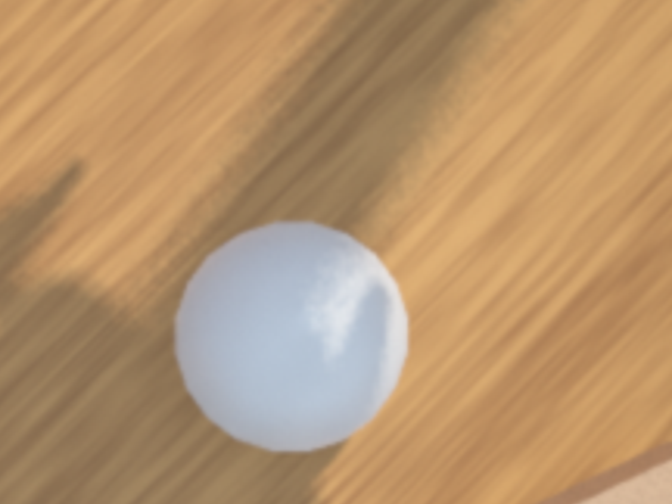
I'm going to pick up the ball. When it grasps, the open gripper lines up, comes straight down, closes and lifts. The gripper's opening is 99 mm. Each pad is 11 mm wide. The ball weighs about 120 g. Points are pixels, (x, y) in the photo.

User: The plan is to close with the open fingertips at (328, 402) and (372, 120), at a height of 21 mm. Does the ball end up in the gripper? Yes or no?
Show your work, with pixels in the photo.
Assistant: Way in: a finger hits the ball at (345, 388).
Answer: No
